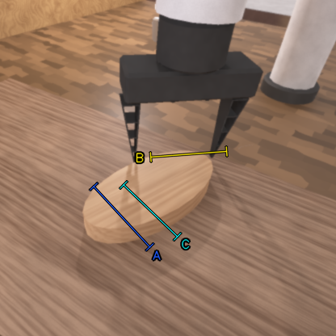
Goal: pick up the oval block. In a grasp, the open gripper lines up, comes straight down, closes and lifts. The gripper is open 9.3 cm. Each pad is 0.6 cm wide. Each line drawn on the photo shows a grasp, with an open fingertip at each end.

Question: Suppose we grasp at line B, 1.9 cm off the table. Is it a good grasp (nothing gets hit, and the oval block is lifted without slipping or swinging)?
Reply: No
